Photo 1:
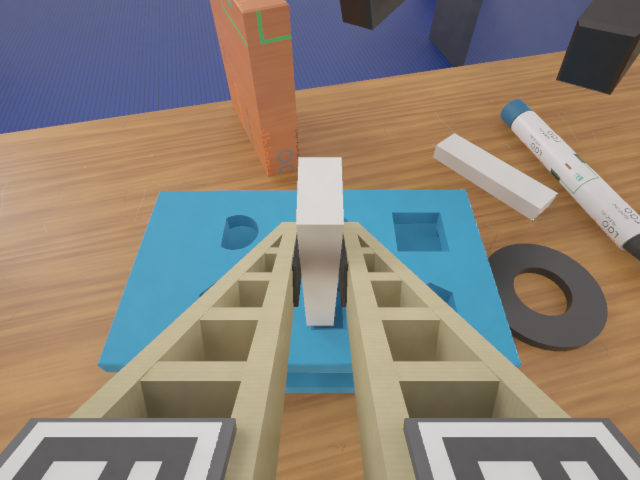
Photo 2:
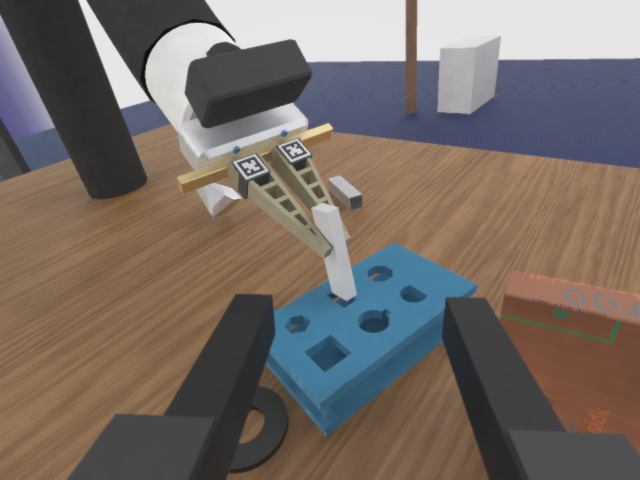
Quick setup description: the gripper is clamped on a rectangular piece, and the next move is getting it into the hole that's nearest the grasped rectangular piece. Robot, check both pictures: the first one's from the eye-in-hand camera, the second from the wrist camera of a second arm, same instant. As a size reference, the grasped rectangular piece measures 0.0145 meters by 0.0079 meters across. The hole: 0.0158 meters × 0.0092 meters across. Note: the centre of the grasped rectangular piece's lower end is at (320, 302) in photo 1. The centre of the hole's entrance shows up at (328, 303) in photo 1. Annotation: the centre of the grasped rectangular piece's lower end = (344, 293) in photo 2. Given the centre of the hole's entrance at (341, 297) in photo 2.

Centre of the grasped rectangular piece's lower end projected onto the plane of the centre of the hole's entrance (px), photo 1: (320, 303)
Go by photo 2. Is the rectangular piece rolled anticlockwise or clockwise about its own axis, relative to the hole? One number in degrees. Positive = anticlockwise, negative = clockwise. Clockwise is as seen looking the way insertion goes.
0
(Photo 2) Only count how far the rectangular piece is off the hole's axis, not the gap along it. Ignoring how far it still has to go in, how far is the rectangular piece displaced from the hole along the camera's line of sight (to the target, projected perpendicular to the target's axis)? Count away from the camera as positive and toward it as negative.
+2 mm
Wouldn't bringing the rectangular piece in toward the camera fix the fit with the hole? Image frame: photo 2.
Yes
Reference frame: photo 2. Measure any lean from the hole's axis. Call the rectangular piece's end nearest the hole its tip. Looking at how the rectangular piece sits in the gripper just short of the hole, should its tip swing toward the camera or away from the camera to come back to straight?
Its tip should swing 6° away from the camera.
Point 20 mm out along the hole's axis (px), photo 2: (337, 271)
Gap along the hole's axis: 1 mm
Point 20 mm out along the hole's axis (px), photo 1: (329, 268)
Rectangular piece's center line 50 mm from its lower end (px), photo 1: (320, 211)
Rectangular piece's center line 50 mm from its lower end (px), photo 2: (327, 219)
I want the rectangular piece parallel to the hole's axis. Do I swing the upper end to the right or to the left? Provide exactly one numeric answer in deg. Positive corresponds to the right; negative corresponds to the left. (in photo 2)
5
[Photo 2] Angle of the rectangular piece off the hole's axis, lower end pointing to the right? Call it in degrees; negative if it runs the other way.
5
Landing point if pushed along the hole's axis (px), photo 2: (344, 295)
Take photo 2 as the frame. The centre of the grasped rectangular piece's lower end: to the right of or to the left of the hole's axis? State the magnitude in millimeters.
Right, 2 mm
